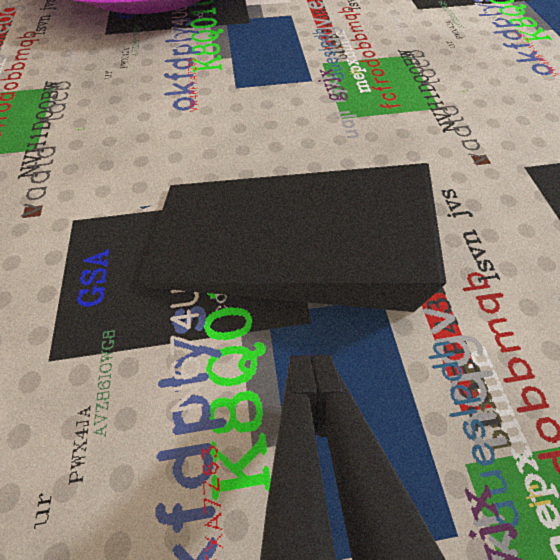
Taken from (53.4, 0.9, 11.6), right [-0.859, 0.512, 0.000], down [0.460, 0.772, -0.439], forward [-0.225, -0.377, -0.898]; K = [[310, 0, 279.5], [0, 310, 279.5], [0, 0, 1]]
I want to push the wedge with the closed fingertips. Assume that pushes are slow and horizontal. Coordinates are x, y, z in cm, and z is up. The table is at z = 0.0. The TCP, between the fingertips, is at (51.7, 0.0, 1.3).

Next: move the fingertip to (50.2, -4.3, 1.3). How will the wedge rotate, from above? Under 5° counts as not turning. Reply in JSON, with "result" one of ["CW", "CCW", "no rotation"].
{"result": "CW"}
